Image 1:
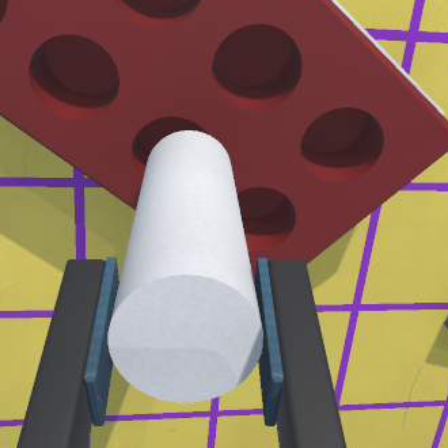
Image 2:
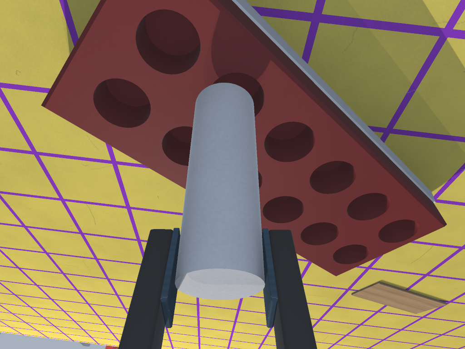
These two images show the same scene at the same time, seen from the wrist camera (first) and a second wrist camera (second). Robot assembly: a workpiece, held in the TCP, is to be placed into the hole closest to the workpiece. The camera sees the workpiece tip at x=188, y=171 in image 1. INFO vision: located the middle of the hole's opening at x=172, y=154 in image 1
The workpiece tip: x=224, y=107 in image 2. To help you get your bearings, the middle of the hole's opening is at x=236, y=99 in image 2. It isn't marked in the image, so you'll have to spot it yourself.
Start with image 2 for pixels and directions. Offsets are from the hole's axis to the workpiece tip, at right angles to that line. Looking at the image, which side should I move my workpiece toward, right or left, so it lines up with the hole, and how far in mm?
Right, 4 mm

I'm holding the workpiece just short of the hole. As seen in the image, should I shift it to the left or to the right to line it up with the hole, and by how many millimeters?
To the right, 4 mm

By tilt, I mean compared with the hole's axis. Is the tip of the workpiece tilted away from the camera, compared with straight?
No

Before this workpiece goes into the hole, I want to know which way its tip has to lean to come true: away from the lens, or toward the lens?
Away from the lens

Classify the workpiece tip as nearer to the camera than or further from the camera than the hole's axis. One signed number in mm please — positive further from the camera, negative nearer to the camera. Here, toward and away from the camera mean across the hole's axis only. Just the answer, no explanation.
-1

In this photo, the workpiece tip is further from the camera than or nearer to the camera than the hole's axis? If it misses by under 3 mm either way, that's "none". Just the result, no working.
none

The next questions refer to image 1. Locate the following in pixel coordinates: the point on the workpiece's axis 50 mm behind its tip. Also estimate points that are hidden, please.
x=186, y=287

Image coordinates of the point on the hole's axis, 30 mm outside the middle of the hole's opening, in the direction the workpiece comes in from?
x=167, y=224

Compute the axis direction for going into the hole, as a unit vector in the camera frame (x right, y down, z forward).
[-0.02, -0.49, 0.87]

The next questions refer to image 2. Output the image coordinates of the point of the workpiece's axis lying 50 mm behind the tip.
x=221, y=235

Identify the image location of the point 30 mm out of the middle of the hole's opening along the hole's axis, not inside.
x=237, y=150

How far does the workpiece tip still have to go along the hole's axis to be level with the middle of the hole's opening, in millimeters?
7 mm

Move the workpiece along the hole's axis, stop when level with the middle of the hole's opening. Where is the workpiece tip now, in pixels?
x=224, y=97

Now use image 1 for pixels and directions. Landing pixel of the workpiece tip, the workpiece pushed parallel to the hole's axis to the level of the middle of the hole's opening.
x=189, y=157

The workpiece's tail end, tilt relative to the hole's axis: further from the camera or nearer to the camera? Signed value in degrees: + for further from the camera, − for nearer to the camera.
-9

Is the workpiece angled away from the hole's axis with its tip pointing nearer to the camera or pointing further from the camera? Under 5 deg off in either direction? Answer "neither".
Further
